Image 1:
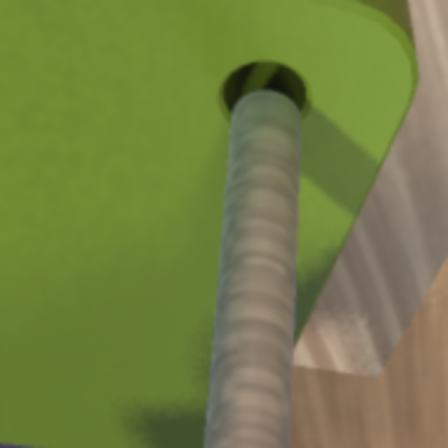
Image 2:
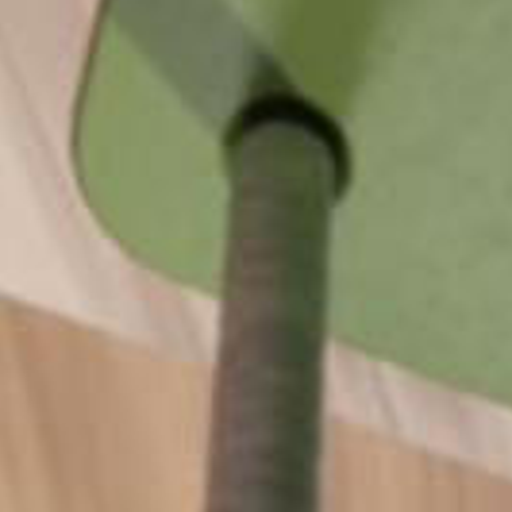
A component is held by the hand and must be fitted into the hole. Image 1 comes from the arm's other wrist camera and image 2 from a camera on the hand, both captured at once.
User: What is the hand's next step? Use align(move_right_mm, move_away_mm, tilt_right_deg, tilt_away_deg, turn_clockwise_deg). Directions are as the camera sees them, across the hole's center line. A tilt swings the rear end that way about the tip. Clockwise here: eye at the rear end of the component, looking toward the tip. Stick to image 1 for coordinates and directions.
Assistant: align(0.0, -0.5, 5, 8, 0)
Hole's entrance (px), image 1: (265, 99)
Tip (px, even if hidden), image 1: (267, 118)
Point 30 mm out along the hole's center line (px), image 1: (289, 389)
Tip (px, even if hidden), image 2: (282, 164)
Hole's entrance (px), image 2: (287, 158)
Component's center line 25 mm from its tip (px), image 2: (264, 465)
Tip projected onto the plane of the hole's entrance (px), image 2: (286, 150)
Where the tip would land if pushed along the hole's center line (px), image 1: (265, 104)
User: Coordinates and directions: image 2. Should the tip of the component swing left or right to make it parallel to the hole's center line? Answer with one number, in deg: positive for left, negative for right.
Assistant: -7
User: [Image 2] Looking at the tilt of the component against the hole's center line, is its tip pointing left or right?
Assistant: Left
